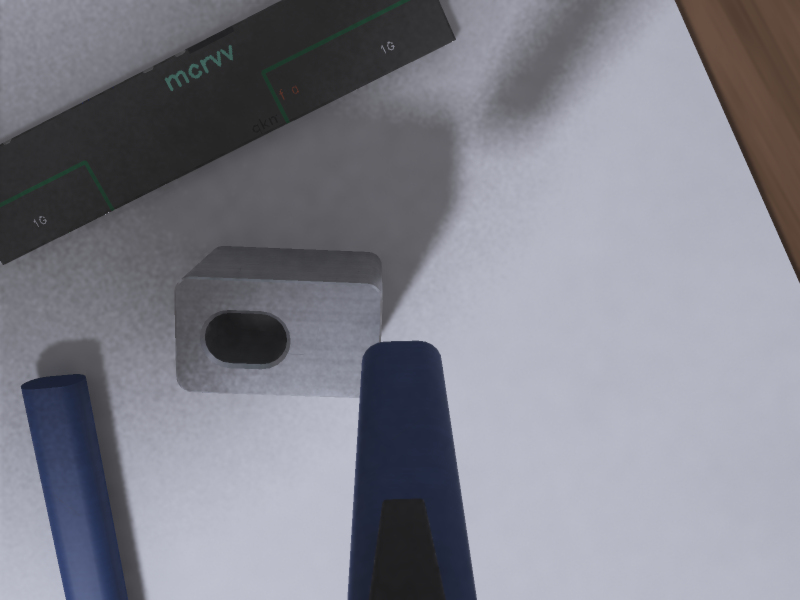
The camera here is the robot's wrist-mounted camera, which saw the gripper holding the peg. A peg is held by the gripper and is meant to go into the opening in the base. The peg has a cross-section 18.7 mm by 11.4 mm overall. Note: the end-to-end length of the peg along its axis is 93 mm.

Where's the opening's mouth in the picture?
(245, 339)
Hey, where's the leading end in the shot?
(401, 363)
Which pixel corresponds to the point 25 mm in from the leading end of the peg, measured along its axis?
(404, 418)
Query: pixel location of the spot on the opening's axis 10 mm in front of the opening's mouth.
(238, 352)
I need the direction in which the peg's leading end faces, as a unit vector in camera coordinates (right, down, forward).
[-0.02, -0.38, 0.93]
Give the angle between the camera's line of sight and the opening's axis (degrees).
19°
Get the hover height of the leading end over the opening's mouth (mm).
14.7 mm
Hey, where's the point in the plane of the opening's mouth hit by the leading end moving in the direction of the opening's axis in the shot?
(400, 344)
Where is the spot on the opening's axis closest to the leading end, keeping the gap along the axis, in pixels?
(235, 358)
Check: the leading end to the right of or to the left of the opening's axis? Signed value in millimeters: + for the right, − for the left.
37.9
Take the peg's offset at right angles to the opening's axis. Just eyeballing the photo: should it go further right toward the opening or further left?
It should go further left.
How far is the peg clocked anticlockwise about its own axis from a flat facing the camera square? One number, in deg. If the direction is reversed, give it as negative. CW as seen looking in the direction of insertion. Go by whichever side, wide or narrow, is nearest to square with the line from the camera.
-1
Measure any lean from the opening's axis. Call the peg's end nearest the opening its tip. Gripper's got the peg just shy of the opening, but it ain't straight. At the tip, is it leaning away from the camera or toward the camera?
Toward
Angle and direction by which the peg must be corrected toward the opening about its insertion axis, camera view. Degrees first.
4° clockwise
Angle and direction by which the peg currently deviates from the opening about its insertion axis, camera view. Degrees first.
4° counterclockwise
